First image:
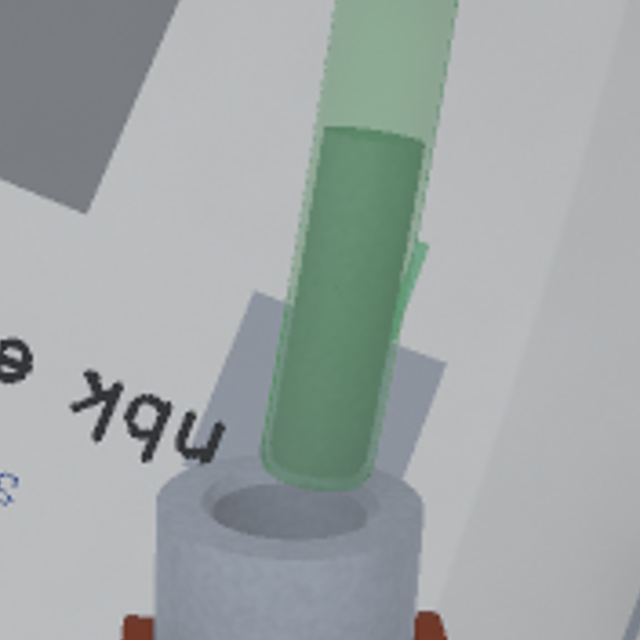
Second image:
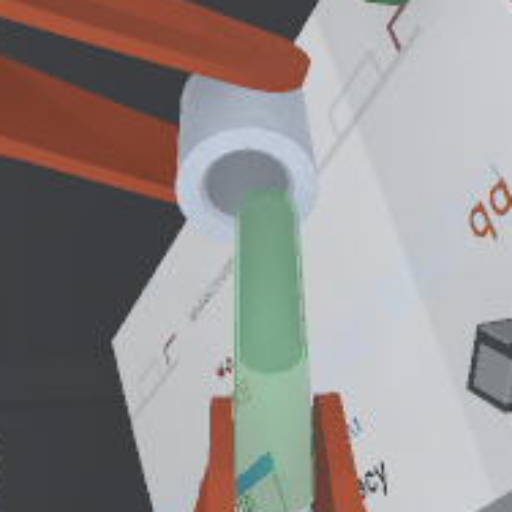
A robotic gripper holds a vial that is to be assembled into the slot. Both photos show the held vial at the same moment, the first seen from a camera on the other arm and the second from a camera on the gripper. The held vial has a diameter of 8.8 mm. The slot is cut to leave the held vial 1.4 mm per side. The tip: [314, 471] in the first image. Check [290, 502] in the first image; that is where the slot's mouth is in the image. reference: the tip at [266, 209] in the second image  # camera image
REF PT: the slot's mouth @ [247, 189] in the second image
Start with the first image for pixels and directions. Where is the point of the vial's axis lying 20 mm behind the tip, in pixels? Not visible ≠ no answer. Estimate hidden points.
[360, 220]
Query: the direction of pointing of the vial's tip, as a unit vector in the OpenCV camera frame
[-0.15, 0.99, 0.03]
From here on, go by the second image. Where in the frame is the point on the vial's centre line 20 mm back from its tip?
[269, 315]
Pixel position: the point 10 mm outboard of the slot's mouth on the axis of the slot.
[249, 231]
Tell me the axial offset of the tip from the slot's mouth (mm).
1.2
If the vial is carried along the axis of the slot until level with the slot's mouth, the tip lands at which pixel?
[266, 204]
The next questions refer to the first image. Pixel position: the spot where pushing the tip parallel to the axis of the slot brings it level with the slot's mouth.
[313, 485]
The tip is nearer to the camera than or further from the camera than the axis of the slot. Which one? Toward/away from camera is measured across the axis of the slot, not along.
Further
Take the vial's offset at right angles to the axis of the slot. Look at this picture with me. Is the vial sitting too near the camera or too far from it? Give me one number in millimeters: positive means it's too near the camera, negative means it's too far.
-3.4 mm
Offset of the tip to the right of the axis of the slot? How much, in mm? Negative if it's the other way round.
+1.7
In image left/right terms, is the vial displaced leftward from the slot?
No
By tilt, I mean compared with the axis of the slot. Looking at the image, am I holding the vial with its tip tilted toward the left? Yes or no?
Yes
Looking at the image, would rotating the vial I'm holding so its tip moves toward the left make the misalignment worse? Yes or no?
Yes
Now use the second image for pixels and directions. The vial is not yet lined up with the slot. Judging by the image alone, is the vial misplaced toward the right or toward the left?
Toward the right
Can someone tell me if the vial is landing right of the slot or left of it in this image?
It's landing right of it.
